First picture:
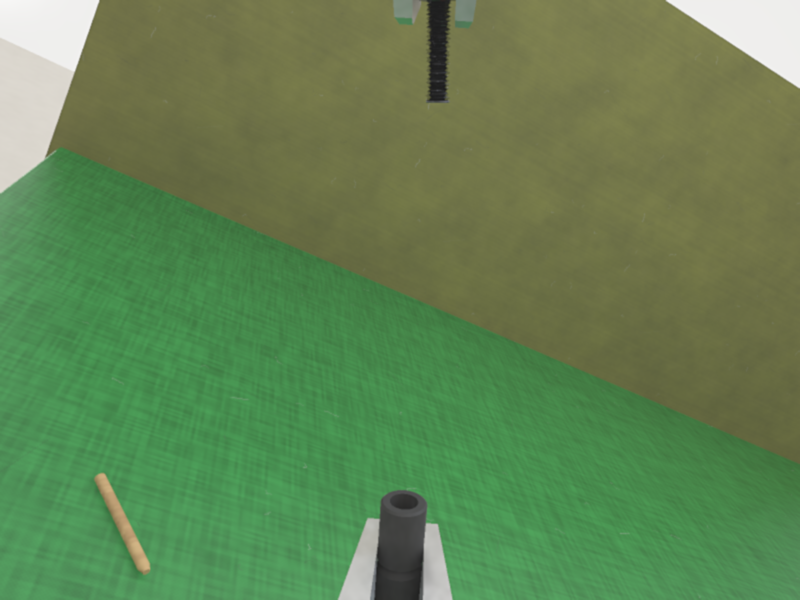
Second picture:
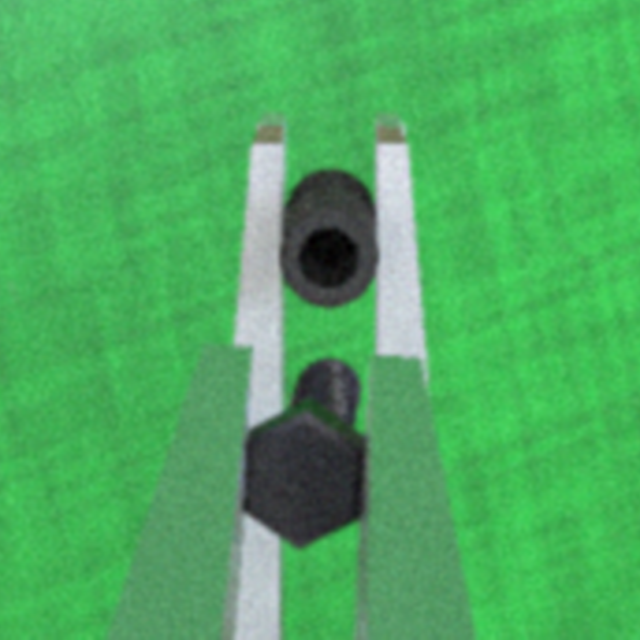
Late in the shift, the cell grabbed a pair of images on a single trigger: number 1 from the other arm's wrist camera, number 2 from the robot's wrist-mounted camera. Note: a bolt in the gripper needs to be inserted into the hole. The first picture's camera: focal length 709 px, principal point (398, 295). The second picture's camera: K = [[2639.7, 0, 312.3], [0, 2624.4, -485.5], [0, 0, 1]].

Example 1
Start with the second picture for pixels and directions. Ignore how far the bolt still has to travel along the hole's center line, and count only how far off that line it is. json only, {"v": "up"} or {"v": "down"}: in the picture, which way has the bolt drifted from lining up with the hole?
{"v": "up"}
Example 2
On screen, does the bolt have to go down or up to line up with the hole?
Down
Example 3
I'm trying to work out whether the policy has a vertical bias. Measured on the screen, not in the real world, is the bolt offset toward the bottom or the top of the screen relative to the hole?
Top
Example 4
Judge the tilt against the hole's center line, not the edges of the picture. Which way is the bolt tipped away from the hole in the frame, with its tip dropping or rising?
rising
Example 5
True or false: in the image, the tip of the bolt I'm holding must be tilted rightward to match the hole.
False
